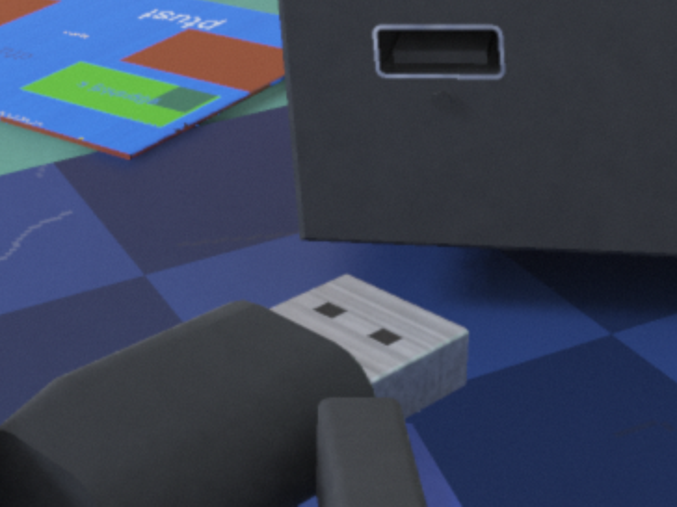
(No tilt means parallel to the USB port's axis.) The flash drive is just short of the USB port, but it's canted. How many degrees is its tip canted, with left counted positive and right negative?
-31°
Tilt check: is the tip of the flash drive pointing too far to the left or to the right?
right
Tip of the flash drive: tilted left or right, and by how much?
Right by 31°
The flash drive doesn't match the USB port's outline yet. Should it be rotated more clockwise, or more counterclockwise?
It should be rotated more counterclockwise.
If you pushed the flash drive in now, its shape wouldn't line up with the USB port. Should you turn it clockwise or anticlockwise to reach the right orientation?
Turn it anticlockwise.
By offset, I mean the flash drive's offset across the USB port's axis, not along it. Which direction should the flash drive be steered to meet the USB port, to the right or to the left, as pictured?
It should be steered to the left.
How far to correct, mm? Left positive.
4.5 mm
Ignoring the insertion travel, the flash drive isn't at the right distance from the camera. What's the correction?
Bring it closer to the camera.
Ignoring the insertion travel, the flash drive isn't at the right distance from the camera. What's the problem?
It's too far from the camera.
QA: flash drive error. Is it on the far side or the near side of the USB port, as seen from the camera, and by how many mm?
Far side, 2.8 mm
